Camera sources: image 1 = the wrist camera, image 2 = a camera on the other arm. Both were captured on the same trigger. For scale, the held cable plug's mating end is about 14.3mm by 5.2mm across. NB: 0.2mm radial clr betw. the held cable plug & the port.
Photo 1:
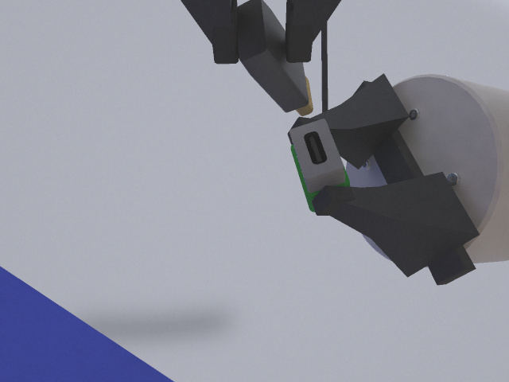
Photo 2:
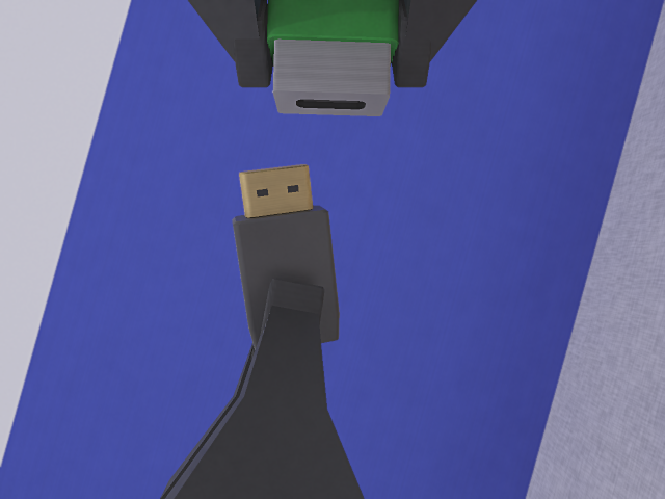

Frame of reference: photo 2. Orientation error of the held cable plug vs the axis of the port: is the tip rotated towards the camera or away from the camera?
Towards
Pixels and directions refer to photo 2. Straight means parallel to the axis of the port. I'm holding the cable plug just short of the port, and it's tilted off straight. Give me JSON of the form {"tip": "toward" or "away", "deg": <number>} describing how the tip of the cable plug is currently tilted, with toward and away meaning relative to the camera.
{"tip": "toward", "deg": 15.7}
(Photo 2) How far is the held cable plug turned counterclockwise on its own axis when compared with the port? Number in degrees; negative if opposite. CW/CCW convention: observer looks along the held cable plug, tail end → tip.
-10.4
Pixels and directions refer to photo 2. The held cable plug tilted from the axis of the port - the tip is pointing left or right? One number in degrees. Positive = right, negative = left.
-8.2
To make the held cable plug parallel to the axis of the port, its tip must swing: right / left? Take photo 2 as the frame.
Right
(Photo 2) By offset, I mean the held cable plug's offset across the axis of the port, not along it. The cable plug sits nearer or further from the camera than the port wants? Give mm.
Nearer, 0.8 mm.
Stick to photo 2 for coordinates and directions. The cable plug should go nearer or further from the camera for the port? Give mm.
Further, 0.8 mm.
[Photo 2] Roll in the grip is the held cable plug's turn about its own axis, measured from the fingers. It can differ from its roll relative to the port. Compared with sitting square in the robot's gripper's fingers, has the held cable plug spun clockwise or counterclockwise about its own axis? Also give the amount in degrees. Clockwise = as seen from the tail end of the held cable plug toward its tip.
Counterclockwise, 5.4°
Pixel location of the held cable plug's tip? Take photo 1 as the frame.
[304, 97]
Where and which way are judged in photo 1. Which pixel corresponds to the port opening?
[315, 147]
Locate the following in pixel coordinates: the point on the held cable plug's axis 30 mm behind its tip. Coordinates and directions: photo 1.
[264, 47]
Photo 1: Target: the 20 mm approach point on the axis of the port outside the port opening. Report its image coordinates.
[307, 111]
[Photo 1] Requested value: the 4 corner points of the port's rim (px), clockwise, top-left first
[302, 134], [316, 130], [328, 161], [313, 165]
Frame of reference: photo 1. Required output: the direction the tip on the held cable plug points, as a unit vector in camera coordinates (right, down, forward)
[0.48, 0.27, 0.84]
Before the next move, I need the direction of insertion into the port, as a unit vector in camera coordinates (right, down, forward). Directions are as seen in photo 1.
[0.26, 0.48, 0.84]
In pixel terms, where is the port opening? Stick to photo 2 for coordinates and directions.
[330, 104]
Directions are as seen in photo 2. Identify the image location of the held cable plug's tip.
[273, 168]
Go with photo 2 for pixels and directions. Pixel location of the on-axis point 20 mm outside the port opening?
[328, 198]
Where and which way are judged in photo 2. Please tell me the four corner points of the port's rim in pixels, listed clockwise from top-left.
[295, 98], [366, 101], [364, 109], [296, 107]
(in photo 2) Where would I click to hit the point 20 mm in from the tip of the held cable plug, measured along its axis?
[285, 261]
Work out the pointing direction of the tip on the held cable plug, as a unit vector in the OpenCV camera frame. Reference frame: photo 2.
[-0.10, -0.97, -0.23]
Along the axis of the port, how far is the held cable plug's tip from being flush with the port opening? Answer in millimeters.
14.2 mm
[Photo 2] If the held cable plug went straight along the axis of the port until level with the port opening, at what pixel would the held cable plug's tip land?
[275, 100]
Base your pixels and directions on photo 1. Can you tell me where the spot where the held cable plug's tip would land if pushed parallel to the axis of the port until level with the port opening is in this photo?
[309, 123]
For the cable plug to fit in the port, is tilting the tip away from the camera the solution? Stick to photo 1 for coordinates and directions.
No
